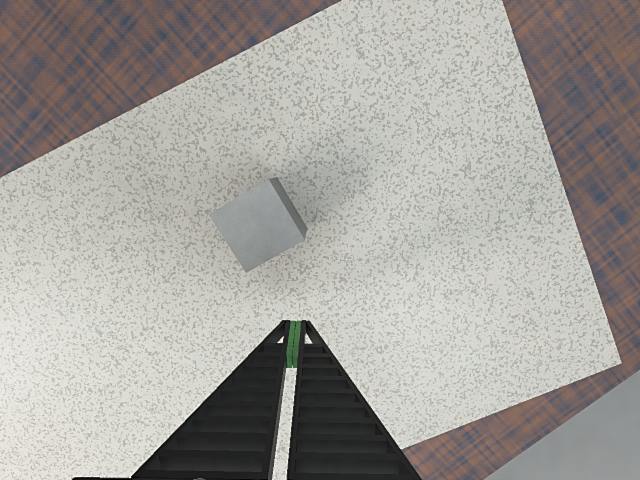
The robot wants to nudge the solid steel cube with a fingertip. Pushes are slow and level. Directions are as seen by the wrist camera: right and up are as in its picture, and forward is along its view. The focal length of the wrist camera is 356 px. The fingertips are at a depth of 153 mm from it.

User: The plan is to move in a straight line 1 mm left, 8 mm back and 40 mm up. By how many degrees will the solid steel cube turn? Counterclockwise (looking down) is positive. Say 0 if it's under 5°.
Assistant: 15

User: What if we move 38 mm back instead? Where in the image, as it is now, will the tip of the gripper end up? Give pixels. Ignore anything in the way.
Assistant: [288, 353]

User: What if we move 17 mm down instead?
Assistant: [296, 365]

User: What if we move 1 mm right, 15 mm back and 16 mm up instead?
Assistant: [297, 294]

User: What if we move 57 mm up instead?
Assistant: [296, 193]

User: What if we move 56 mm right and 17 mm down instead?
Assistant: [425, 364]

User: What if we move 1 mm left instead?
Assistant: [294, 325]

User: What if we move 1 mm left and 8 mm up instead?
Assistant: [293, 307]

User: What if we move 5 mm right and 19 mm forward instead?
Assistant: [308, 316]
